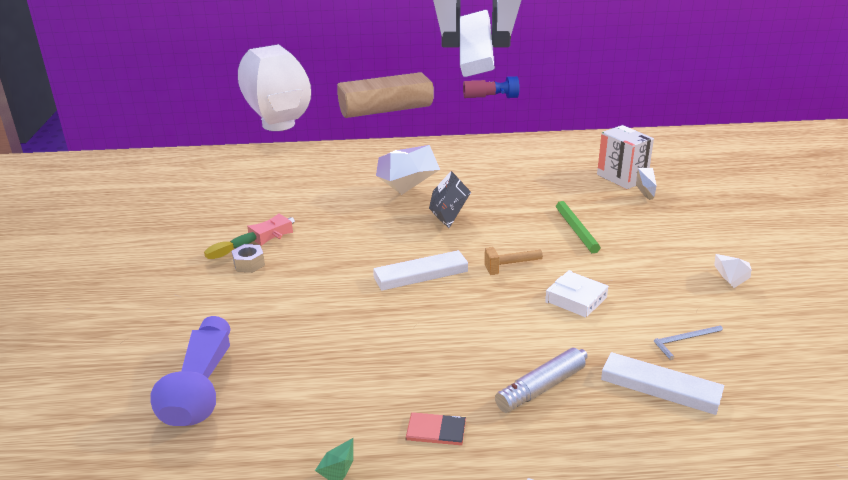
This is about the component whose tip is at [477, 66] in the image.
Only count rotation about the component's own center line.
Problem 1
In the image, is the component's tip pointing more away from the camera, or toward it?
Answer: Toward

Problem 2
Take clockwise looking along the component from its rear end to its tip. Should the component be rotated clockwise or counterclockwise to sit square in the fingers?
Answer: Counterclockwise
